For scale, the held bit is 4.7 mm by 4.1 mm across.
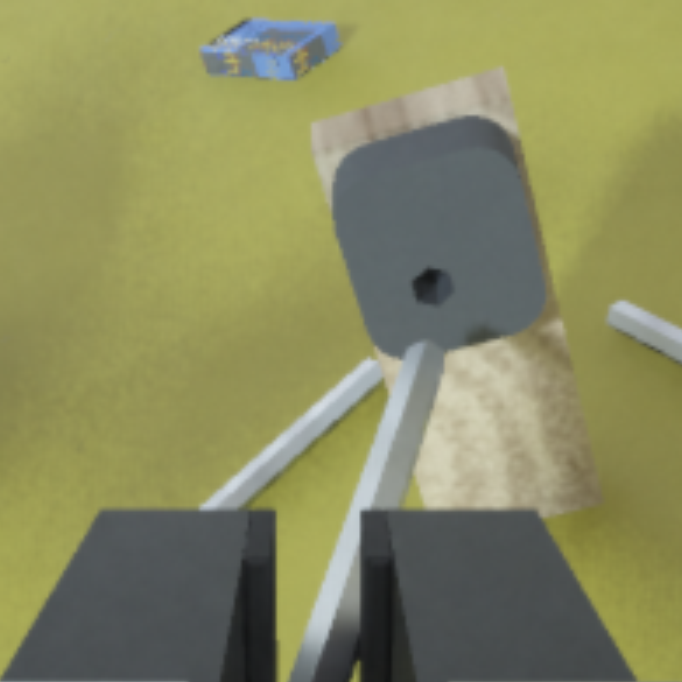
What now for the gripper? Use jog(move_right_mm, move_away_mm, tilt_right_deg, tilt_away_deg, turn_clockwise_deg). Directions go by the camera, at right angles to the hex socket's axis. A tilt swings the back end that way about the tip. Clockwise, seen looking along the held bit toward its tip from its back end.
jog(1.6, -1.8, 9, 8, -17)
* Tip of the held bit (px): (426, 358)
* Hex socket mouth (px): (433, 287)
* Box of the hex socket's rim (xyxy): [411, 268, 454, 306]
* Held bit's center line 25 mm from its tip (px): (392, 460)
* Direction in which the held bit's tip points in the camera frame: [0.19, -0.53, 0.83]
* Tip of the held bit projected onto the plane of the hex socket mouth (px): (420, 303)
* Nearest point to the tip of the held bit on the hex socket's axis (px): (439, 341)
